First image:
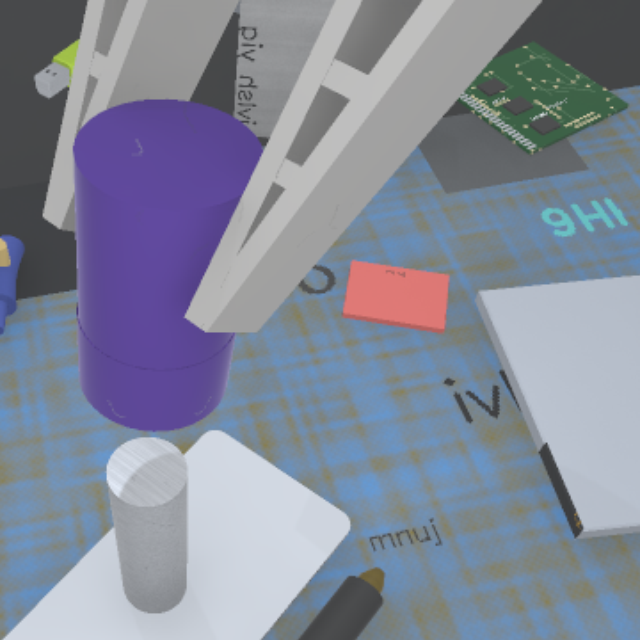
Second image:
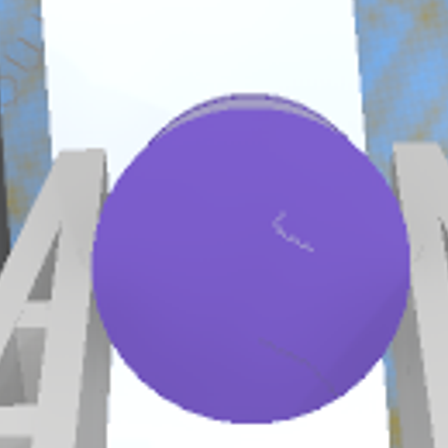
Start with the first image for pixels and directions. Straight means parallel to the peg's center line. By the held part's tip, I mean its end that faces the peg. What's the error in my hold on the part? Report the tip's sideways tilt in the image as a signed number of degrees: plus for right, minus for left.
-5°

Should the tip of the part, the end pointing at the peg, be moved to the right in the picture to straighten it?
Yes

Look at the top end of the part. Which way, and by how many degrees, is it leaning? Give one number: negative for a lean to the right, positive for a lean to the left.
-5°

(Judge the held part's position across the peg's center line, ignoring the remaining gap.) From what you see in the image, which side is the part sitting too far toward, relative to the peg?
The right

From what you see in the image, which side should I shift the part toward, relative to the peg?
The left

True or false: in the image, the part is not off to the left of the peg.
True

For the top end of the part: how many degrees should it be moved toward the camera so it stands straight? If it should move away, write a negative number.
+5°

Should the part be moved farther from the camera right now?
No

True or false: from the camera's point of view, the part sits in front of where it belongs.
False
